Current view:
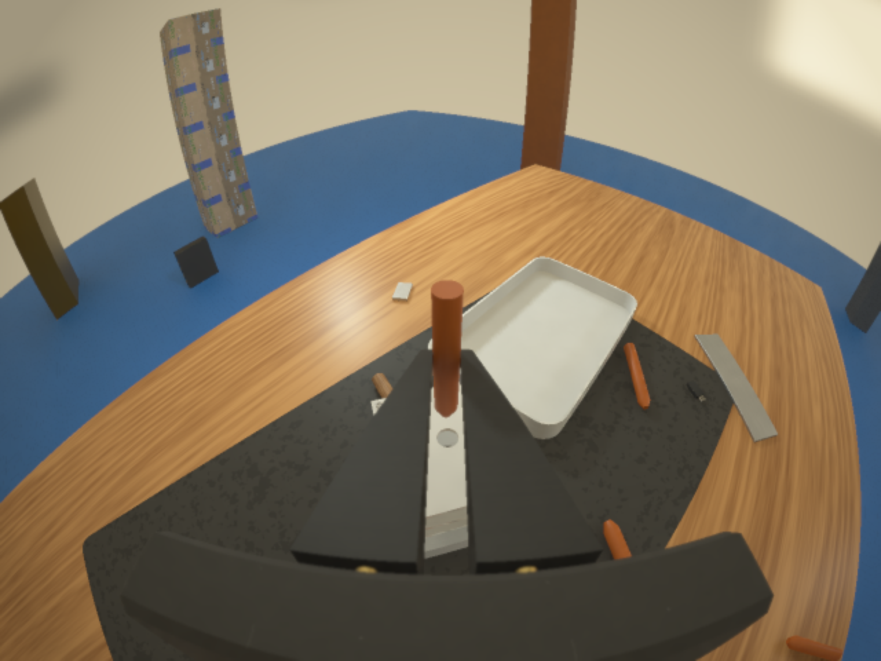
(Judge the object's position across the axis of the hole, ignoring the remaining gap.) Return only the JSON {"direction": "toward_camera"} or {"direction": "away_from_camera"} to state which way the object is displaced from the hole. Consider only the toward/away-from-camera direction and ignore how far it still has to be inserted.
{"direction": "toward_camera"}
